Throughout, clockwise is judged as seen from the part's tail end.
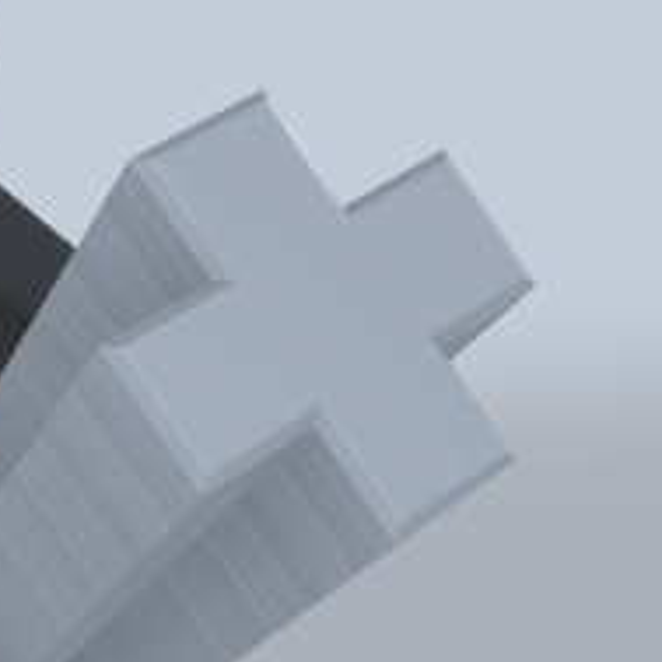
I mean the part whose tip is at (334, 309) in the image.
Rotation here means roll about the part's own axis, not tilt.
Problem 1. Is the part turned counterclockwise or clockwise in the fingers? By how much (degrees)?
counterclockwise, 18 degrees
